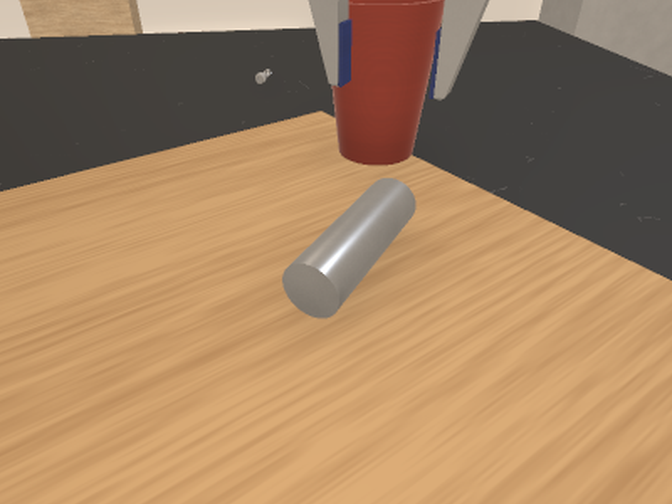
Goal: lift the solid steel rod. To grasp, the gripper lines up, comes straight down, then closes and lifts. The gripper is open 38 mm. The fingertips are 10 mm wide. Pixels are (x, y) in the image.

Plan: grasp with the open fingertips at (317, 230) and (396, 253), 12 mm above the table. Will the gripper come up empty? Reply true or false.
false
